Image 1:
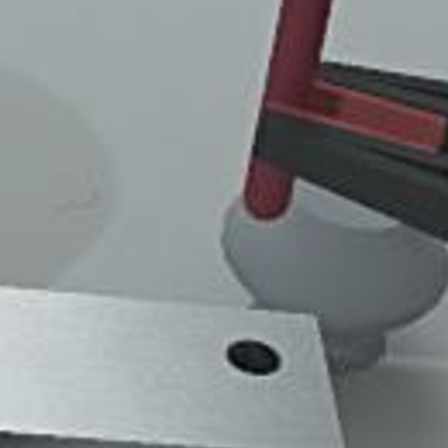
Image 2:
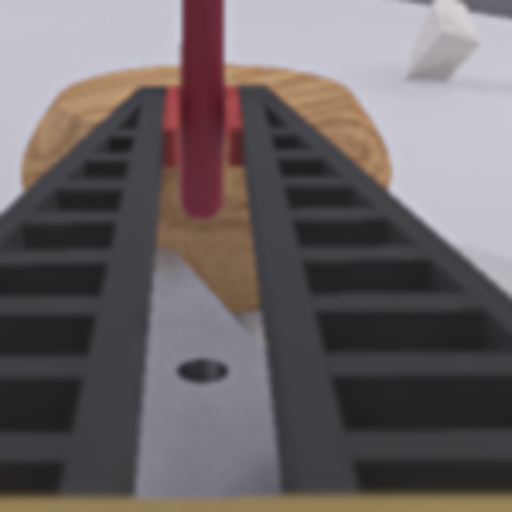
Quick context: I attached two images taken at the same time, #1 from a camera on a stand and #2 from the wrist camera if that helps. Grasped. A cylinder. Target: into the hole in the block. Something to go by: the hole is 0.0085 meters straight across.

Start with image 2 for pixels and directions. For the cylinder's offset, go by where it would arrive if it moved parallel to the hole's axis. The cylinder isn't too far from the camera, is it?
Yes, it is.
